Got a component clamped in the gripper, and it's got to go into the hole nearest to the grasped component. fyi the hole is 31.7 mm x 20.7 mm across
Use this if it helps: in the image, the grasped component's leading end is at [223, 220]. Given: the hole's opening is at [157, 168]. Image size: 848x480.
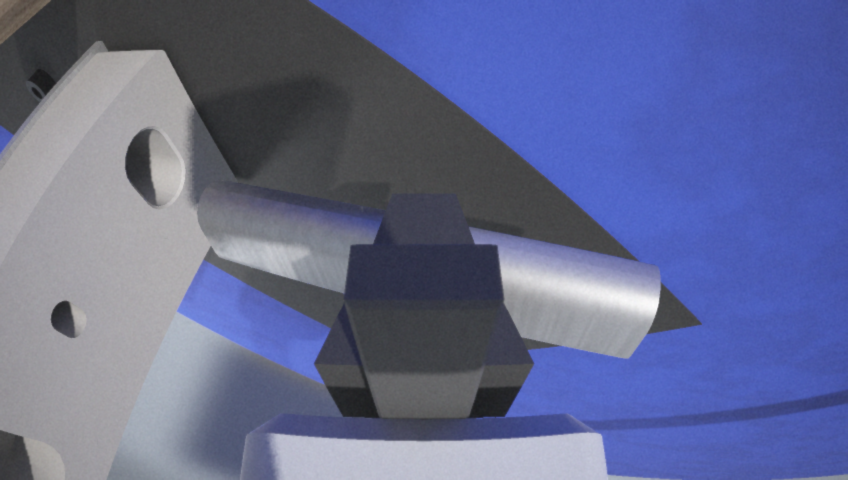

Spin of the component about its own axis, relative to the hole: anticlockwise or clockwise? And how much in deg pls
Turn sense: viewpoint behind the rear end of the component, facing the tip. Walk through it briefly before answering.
Across its tip, its midline runs from [208, 241] to [238, 201]
Matched to the hole, that would run from [210, 243] to [236, 198]
So it's rolled about 10° clockwise
So: Clockwise, 10 degrees
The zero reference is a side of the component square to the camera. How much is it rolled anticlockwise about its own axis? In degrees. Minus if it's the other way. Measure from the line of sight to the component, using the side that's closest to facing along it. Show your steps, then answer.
Across its tip, its midline runs from [208, 241] to [238, 201]
Square to the camera, that would run from [217, 247] to [230, 193]
So it's rolled about 35° clockwise
So: -35
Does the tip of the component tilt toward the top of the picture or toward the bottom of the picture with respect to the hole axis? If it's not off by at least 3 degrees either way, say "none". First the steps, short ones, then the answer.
Tip at [223, 220]
50 mm back along its center line: [368, 255]
If it were straight, that would be at [371, 260]
The difference has a component of 5.4 px toward the top of the picture
At about 3.8 px/mm, that's 5.4 / 3.8 = 1.4 mm
Its rear end leans asin(1.4 / 50) = 2° that way, so its tip points toward the bottom of the picture
So: none
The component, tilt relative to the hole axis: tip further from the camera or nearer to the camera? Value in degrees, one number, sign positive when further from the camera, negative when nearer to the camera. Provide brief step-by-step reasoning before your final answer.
If it were straight, the component would be seen about 53° from end-on
It's seen about 50° from end-on
Its rear end leans 53 - 50 = 3° nearer to the camera, so its tip points further from the camera
So: 3
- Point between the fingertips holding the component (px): [424, 247]
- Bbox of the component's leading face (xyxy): [197, 180, 246, 258]
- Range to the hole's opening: 16.5 cm
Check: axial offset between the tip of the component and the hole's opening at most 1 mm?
No
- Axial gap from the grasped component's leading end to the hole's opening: 36.0 mm
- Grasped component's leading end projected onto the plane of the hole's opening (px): [149, 199]
